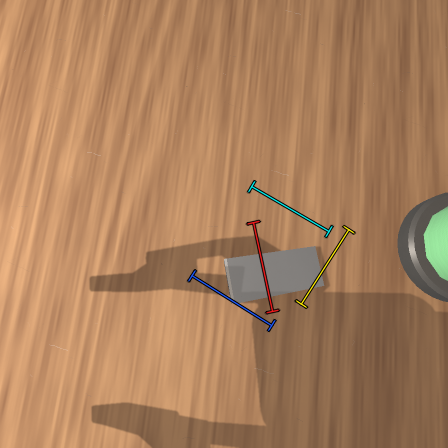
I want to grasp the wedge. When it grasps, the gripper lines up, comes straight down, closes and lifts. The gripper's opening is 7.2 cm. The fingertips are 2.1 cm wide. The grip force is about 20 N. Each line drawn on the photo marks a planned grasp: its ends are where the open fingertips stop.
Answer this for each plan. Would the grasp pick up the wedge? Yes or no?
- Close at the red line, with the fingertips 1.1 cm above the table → Yes
